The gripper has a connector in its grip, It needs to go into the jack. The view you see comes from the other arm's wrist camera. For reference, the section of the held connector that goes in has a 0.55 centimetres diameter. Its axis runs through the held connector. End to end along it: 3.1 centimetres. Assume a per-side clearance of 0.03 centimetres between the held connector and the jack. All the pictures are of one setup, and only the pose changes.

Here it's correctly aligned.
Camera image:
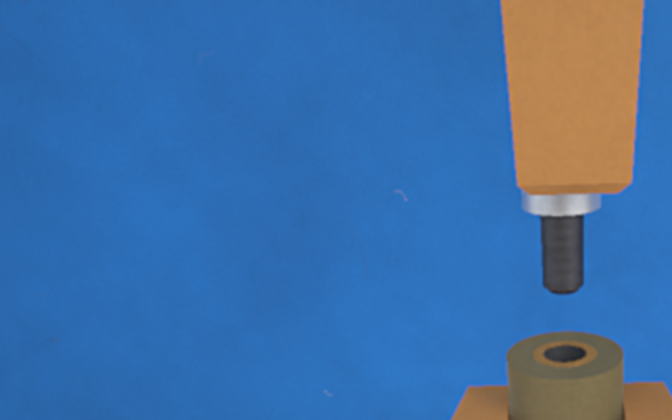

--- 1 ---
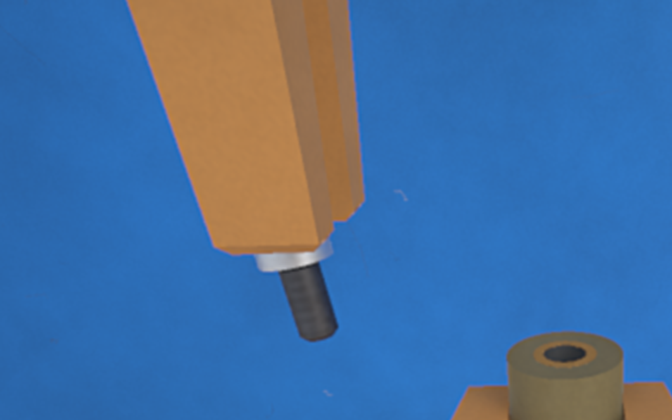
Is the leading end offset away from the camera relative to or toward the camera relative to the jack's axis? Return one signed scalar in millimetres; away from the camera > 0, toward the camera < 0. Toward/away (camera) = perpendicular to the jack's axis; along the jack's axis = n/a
7.9

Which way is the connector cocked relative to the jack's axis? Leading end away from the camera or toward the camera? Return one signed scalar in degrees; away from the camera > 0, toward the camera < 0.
-4

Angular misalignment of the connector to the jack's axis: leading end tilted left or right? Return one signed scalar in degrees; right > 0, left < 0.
7

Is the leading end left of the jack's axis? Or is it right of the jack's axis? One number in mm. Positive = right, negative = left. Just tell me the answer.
-33.2

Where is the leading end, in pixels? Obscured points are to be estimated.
[320, 336]

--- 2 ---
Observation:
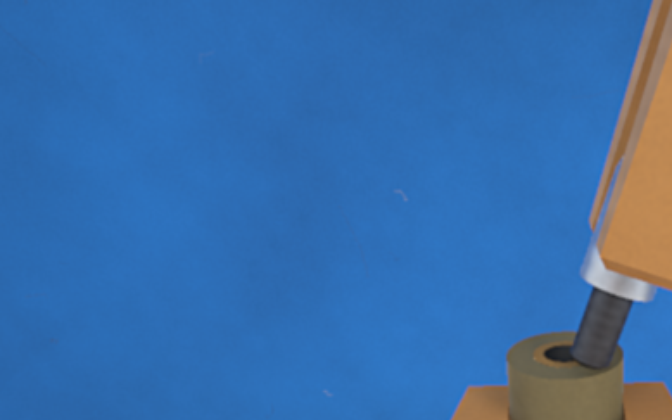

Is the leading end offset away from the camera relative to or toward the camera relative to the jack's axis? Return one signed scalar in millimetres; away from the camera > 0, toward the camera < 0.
-5.1

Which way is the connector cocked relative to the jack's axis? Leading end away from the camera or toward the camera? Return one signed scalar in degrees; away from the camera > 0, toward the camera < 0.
-5

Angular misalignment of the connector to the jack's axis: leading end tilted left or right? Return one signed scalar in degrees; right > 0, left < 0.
-19

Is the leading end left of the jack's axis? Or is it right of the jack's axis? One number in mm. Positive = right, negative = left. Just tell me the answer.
3.1

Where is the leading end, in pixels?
[587, 363]

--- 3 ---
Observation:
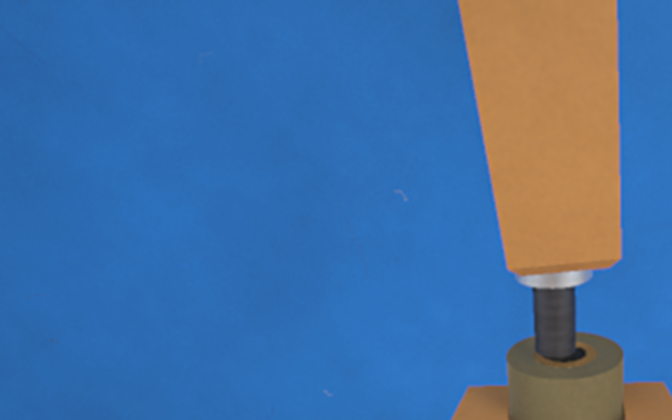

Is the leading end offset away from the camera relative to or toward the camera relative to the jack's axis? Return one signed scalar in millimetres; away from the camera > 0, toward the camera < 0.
-3.6

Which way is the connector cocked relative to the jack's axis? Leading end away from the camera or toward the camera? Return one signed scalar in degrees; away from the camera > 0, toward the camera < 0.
1

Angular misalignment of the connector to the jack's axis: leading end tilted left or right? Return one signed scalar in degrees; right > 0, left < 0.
0

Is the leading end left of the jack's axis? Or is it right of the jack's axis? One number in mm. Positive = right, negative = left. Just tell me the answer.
-1.2

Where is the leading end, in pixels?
[555, 354]

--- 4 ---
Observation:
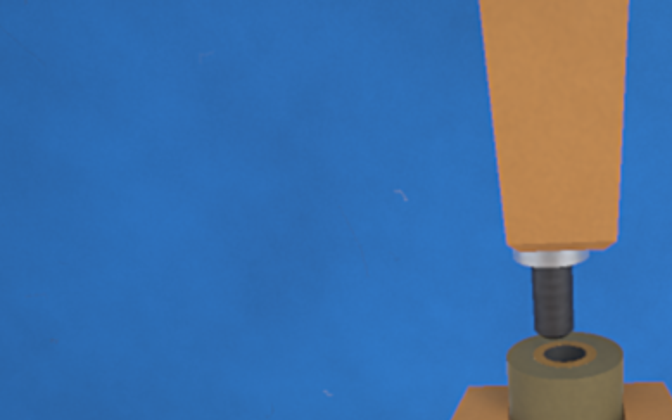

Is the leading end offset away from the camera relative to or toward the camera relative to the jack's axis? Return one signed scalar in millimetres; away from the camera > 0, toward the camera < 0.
0.0

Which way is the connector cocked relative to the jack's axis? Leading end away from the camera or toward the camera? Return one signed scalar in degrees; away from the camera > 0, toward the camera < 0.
1

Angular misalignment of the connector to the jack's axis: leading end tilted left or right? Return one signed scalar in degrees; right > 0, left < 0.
0

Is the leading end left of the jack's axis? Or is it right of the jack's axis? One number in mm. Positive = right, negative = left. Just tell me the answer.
-1.4

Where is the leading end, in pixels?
[554, 333]
